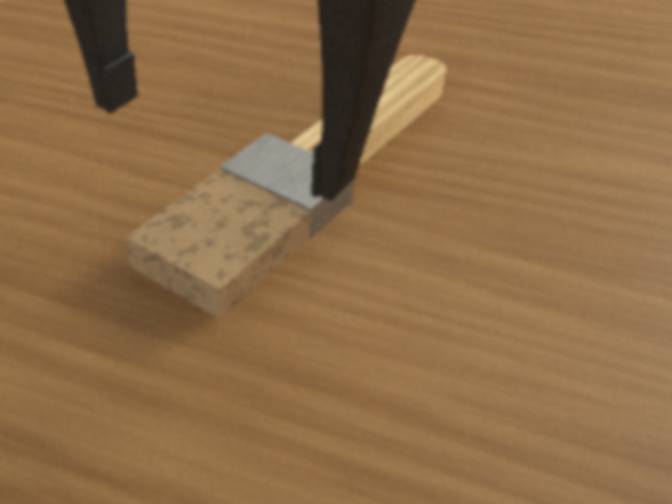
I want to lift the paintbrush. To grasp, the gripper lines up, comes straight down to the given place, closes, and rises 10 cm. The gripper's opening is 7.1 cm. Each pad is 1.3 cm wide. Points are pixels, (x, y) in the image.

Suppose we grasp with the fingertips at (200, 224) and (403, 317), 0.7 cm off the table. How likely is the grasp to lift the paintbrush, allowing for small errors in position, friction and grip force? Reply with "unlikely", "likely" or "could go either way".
unlikely
